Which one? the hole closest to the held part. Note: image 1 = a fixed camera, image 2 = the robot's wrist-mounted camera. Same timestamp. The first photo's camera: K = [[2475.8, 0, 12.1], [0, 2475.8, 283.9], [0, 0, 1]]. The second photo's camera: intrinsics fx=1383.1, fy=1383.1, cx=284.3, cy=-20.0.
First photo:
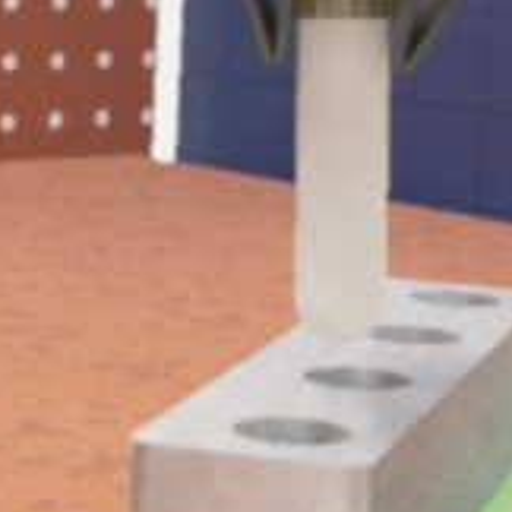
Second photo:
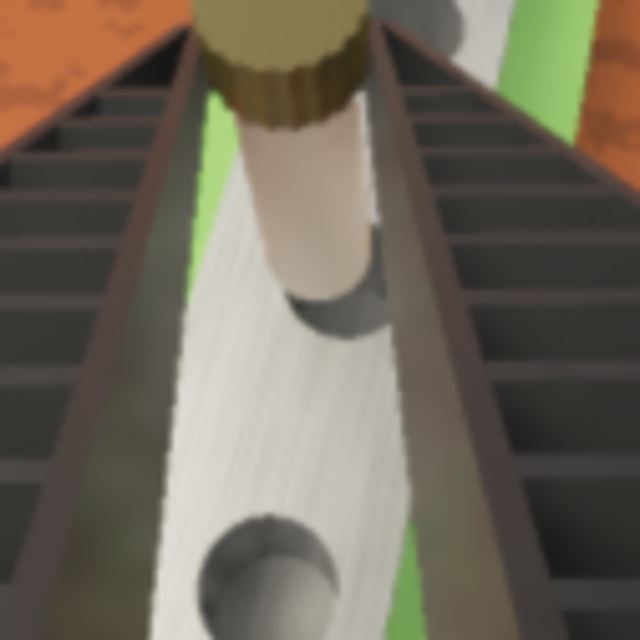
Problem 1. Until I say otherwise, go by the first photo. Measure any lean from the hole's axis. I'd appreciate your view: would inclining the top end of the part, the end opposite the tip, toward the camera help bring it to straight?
Yes
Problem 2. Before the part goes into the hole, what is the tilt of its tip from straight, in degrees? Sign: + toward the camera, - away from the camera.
+4°
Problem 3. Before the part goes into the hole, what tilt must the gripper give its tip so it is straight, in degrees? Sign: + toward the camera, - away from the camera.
-4°
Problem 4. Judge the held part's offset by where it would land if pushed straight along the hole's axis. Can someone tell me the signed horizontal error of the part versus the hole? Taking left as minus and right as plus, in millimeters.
-3.2 mm
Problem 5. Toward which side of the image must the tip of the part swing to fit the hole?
Left
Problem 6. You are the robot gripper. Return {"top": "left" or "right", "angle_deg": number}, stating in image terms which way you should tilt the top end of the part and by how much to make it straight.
{"top": "right", "angle_deg": 2}
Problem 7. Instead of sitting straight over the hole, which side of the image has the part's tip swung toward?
Right
